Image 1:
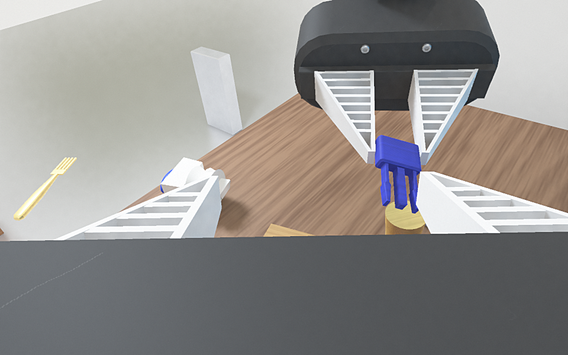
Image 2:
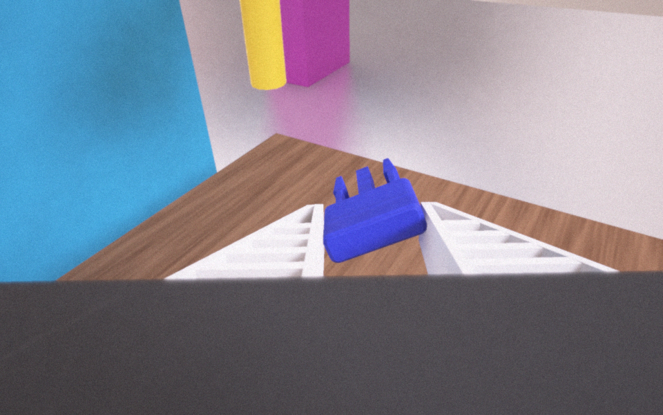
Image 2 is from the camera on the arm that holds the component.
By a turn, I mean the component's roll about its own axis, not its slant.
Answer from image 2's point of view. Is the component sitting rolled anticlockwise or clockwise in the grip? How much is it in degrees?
Anticlockwise, 21°

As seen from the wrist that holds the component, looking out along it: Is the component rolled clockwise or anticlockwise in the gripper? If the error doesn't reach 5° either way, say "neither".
Anticlockwise

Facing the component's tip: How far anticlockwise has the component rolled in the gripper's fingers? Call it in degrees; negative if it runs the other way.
-21

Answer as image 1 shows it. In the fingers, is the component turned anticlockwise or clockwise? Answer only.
Clockwise
